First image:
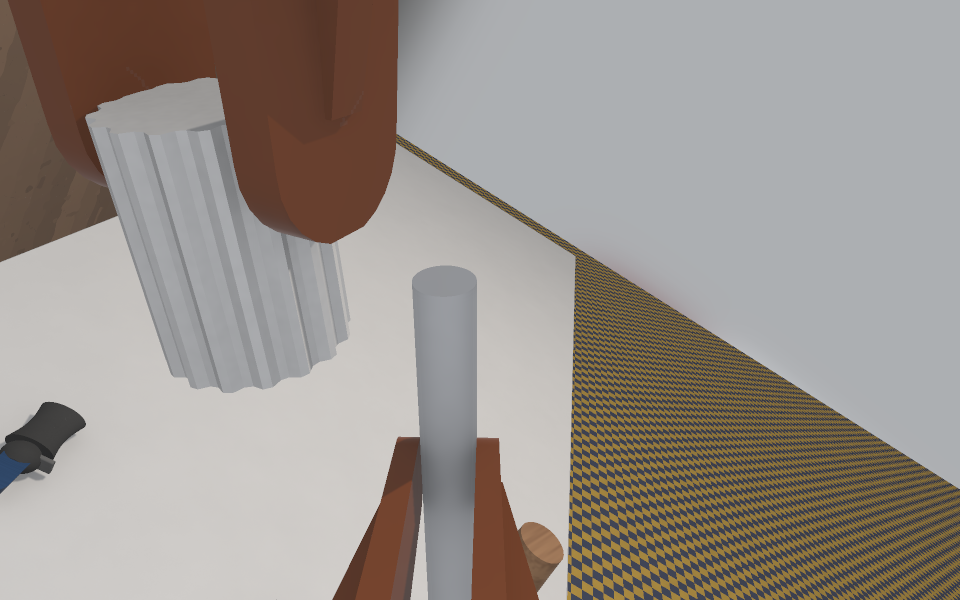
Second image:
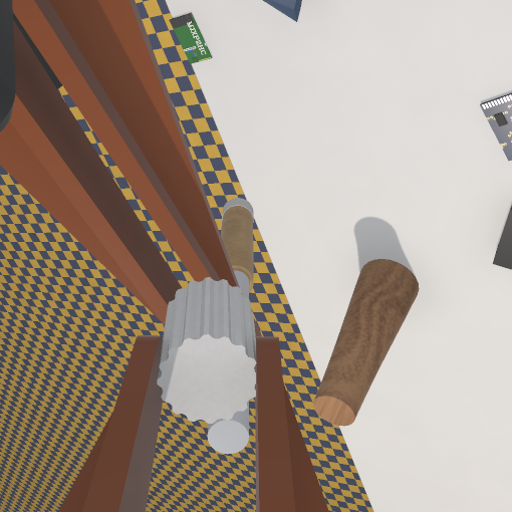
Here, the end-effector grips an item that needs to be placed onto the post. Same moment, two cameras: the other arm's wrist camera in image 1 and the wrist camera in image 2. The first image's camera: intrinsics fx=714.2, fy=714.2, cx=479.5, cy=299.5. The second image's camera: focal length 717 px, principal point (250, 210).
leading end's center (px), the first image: (260, 337)
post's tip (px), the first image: (444, 280)
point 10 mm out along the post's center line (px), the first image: (442, 205)
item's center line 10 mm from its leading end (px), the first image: (232, 222)
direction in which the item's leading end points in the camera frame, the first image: [0.05, 0.86, 0.51]
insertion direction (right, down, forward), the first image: [0.00, 0.86, 0.51]
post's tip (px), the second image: (228, 437)
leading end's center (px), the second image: (209, 317)
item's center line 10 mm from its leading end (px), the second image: (209, 348)
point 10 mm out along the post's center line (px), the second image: (226, 472)
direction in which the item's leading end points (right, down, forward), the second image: [-0.04, -0.33, 0.94]
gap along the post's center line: 11.5 mm
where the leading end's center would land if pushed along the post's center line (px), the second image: (213, 285)
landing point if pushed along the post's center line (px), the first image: (280, 447)
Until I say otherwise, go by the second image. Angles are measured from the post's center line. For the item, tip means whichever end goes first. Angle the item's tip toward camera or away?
toward
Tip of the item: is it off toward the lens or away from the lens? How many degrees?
Away from the lens, 2°
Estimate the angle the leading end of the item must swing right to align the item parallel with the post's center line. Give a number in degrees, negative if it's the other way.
2
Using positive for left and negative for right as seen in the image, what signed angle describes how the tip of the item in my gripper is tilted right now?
2°
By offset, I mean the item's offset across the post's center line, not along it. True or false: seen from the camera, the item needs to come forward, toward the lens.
False
